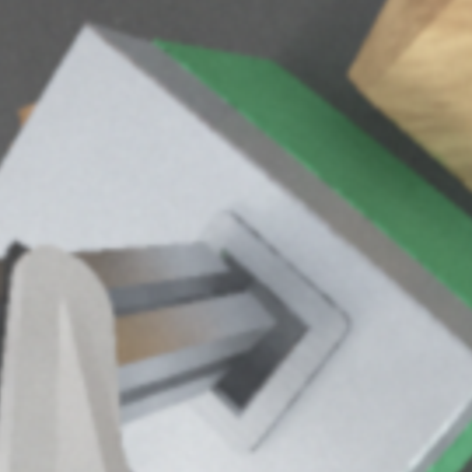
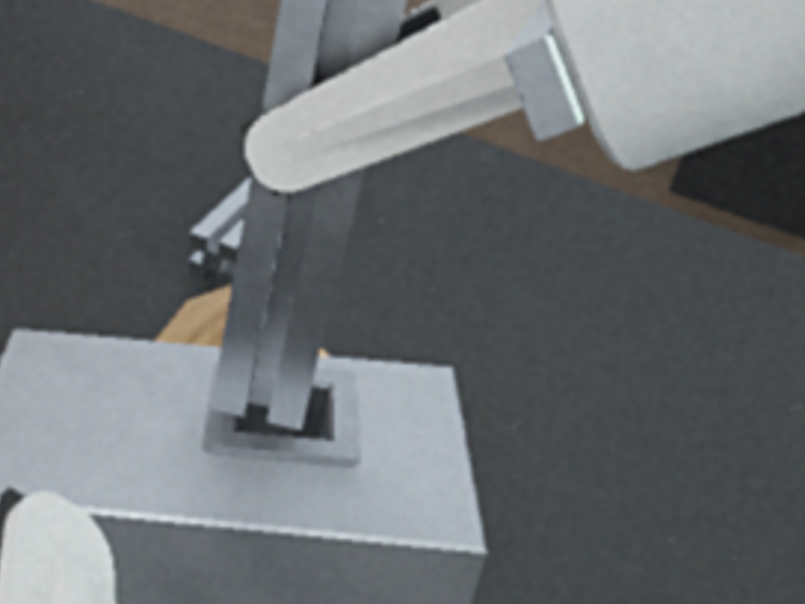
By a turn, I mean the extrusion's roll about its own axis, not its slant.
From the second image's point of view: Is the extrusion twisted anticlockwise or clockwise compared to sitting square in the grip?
anticlockwise

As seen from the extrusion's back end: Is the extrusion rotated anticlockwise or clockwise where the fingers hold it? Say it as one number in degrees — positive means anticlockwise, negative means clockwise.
+12
